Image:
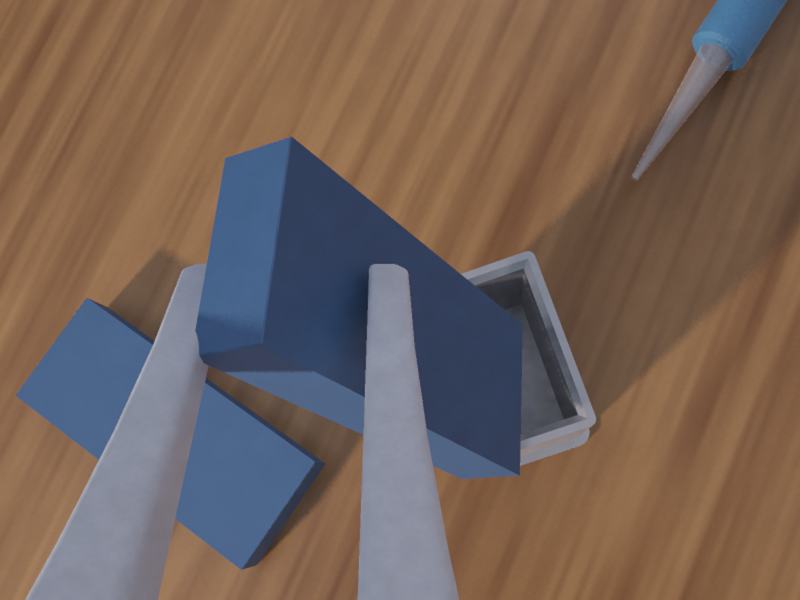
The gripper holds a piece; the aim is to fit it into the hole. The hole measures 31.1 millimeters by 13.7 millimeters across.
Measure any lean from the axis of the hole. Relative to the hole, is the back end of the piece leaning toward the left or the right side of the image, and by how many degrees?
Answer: Toward the left side, 25 degrees
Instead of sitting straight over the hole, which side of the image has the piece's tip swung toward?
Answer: Right
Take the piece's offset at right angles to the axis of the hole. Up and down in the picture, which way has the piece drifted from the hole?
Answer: Down
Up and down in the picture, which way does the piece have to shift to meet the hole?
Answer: Up
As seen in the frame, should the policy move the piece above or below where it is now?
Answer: Above
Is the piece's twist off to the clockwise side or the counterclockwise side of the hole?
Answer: clockwise
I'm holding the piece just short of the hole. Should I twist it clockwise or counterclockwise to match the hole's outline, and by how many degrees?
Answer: Counterclockwise, 18 degrees.
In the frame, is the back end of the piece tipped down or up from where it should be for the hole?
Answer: up
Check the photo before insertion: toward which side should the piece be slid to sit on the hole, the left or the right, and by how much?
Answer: The right, 4.9 mm
